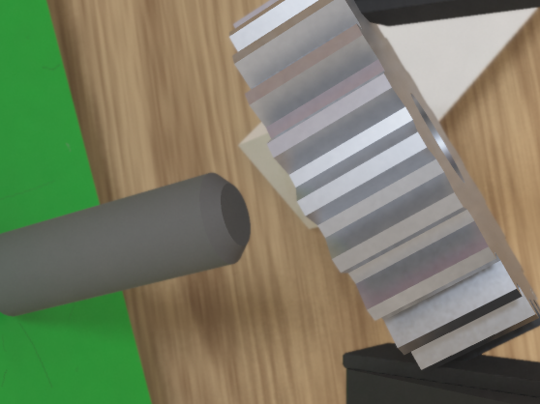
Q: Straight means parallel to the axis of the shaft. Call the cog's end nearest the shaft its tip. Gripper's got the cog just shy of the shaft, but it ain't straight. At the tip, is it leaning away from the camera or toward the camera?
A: Toward
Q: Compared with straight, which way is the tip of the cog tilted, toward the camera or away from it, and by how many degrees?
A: Toward the camera, 7.4°
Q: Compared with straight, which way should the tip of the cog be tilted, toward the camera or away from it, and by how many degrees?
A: Away from the camera, 7.4°
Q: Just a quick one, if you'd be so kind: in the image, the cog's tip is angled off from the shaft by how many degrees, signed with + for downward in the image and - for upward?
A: +14.8°
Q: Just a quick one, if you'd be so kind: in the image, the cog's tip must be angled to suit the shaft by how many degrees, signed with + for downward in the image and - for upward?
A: -14.8°
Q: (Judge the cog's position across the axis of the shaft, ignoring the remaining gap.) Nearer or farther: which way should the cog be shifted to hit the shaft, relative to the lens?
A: Nearer
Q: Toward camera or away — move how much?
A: 7.6 mm toward the camera.
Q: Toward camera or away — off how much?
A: 7.6 mm away from the camera.
